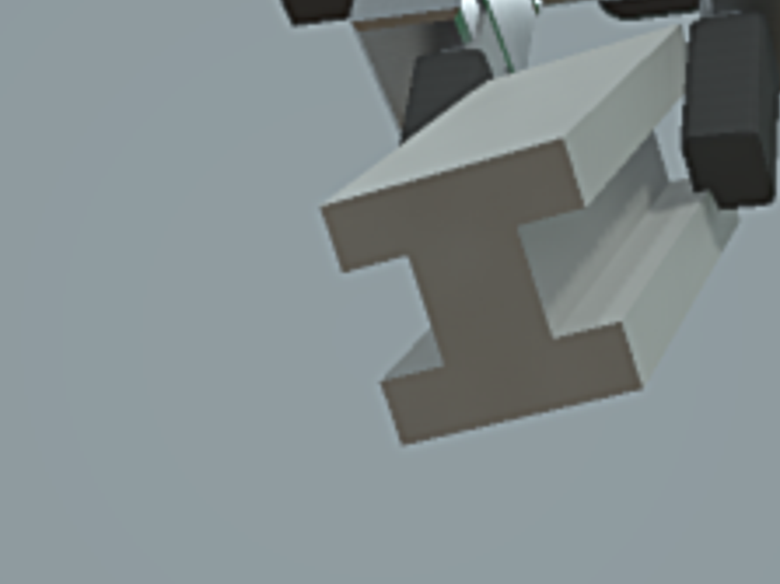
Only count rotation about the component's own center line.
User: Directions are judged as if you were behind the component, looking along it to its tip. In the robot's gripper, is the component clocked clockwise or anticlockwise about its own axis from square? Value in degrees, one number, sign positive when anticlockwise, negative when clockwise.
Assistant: -9

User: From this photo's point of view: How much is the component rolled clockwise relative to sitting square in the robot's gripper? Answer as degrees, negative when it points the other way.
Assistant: -9
